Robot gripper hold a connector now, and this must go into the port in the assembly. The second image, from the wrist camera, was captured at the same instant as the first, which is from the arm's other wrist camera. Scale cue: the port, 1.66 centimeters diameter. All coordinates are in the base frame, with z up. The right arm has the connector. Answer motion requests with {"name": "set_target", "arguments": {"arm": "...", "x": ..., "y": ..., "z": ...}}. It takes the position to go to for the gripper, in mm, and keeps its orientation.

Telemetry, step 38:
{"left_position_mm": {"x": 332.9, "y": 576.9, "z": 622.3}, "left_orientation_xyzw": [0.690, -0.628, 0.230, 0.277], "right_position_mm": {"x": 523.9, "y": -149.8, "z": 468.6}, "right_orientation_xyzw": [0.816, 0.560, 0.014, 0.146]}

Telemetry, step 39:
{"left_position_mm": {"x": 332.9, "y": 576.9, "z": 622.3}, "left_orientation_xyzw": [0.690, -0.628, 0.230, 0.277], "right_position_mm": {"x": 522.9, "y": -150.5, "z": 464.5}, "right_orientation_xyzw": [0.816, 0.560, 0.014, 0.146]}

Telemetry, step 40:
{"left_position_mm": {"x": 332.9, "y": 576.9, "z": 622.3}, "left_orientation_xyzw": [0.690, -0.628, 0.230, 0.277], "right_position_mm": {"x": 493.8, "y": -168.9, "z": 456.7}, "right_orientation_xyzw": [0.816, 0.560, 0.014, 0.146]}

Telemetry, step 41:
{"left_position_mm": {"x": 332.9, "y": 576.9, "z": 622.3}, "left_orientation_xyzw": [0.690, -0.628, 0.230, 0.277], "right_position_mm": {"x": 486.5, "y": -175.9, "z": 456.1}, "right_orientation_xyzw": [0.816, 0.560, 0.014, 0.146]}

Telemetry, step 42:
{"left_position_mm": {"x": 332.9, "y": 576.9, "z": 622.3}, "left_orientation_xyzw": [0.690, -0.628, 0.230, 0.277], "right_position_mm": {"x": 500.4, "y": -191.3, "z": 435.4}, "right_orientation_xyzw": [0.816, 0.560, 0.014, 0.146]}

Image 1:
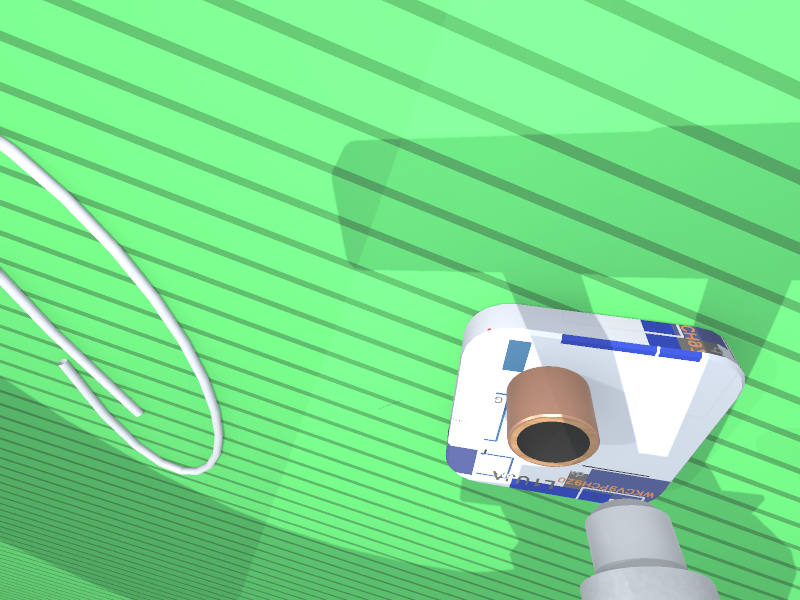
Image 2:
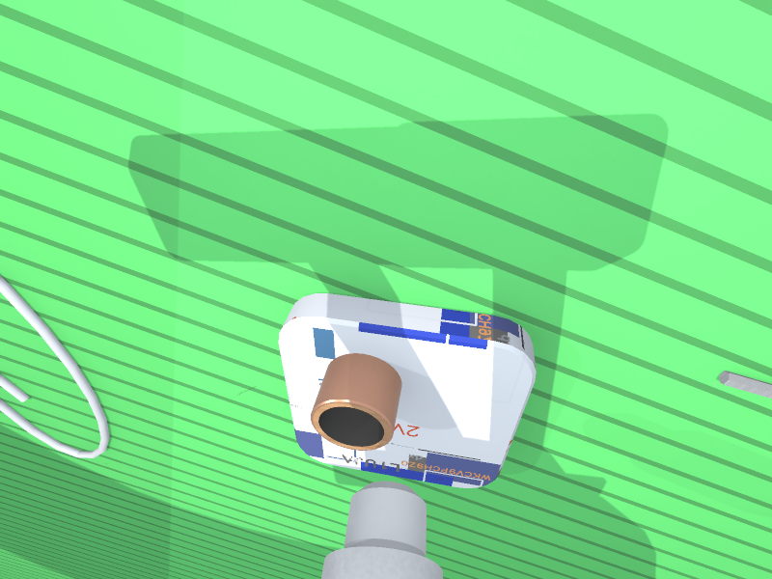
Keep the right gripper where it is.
{"name": "set_target", "arguments": {"arm": "right", "x": 500.4, "y": -191.3, "z": 435.4}}

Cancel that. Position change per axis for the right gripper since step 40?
{"x": 6.6, "y": -22.4, "z": -21.3}
